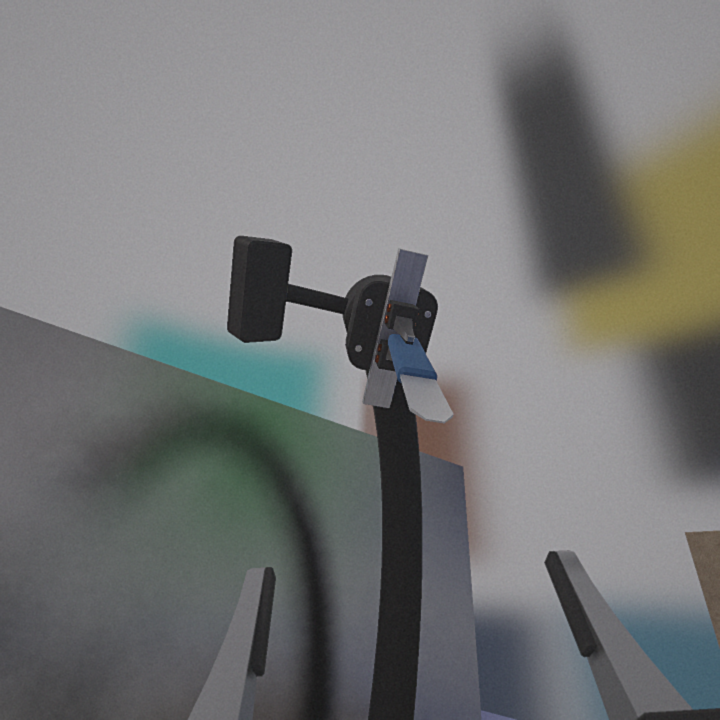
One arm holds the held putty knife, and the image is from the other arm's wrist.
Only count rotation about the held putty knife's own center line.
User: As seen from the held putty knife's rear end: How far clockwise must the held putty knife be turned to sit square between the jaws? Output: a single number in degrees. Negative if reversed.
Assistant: -2.6
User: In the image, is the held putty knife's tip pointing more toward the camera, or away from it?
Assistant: toward
